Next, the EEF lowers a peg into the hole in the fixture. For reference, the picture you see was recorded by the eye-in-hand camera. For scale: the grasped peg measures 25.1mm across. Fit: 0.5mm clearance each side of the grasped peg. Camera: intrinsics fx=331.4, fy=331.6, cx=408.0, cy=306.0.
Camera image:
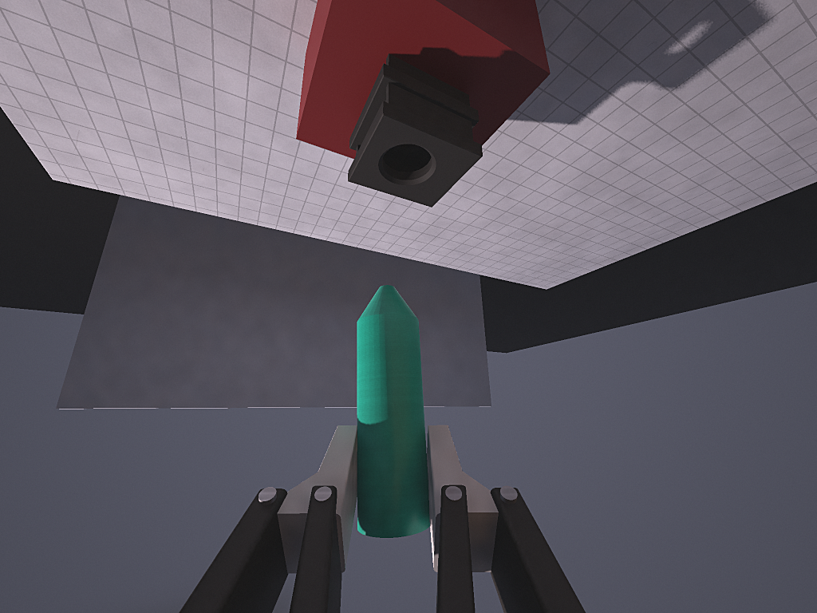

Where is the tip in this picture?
(386, 287)
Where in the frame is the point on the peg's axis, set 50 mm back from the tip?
(390, 411)
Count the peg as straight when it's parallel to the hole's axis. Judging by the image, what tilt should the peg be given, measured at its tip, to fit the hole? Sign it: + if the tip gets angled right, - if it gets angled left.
1.9°
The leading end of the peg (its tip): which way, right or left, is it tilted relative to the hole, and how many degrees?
Left, 1.9°
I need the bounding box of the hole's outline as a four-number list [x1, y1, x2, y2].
[382, 147, 432, 183]
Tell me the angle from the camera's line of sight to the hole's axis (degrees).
49.0°
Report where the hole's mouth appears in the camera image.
(407, 166)
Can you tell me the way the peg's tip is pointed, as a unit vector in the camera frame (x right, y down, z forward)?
[-0.05, -0.95, 0.30]
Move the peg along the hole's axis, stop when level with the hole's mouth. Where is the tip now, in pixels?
(387, 151)
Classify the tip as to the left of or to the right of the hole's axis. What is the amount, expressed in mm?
Left, 9.9 mm
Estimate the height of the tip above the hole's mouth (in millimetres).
71.8 mm
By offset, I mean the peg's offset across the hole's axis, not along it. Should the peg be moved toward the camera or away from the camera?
away from the camera
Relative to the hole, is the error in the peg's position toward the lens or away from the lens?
Toward the lens
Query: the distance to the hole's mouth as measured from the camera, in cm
18.7 cm
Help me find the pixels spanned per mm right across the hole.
1.9
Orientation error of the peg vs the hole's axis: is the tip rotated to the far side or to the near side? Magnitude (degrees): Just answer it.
Near side, 0.3°
